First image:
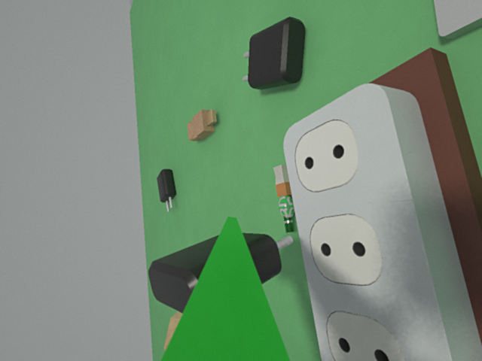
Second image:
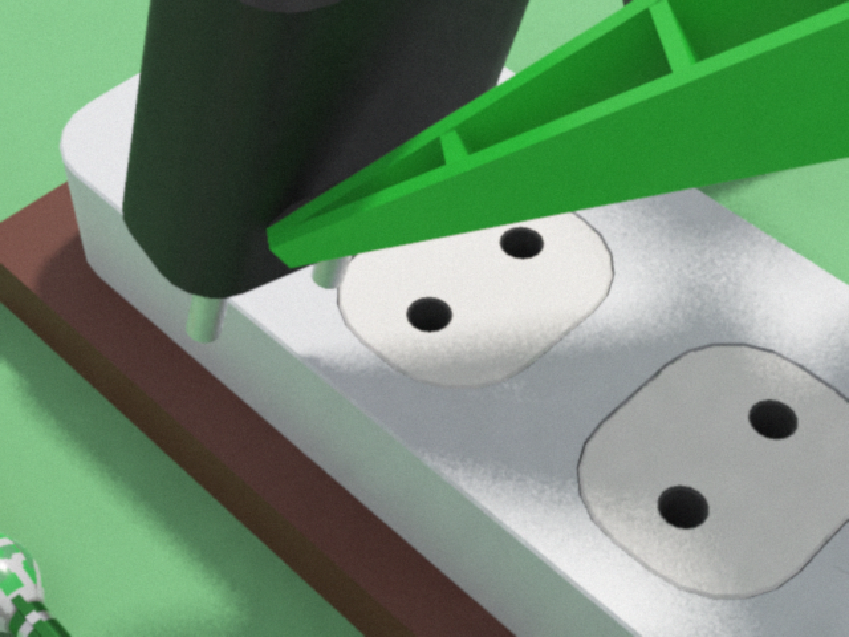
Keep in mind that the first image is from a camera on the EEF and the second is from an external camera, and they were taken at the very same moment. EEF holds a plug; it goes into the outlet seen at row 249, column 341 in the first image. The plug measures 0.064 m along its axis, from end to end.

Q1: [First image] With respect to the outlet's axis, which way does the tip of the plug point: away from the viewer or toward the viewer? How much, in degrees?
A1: 7° away
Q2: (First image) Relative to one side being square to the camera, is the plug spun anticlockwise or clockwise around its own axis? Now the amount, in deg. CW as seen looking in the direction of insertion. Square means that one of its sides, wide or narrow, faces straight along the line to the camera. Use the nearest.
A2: 21° clockwise
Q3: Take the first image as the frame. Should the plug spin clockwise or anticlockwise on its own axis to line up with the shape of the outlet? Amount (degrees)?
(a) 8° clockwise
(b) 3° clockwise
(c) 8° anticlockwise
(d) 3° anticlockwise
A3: c
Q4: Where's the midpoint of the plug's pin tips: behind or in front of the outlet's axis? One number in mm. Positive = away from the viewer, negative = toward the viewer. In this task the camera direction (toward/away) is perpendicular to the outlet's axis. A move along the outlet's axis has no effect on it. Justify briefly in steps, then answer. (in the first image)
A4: The first image: tip at (276, 238), outlet at (341, 249)
The second image: tip at (266, 304), outlet at (476, 277)
Let g be the gap along the axis, d the offset away from the first image's camera, and s the offset downward in the first image
s ≈ -11.9 mm
In the first image it looks 30.1 mm out along the axis: 0.66 g + 0.75 d + 0.05 s = 30.1
In the second image it looks -5.0 mm out along the axis: 0.66 g - 0.62 d - 0.42 s = -5.0
Solving: g = 12.8 mm, d = 29.7 mm
=> 29.7
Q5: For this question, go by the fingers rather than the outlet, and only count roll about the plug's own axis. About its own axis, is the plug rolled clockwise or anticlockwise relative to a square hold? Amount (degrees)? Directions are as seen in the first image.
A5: 28° anticlockwise
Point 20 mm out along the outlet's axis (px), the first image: (309, 257)
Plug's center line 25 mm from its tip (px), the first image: (242, 255)
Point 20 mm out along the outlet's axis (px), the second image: (482, 176)
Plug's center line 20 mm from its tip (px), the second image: (294, 199)
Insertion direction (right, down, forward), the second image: [-0.01, 0.64, 0.77]
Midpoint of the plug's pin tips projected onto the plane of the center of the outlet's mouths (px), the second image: (273, 366)
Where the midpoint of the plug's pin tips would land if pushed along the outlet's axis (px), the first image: (294, 234)
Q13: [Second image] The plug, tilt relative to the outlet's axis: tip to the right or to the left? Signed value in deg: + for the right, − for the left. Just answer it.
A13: -13
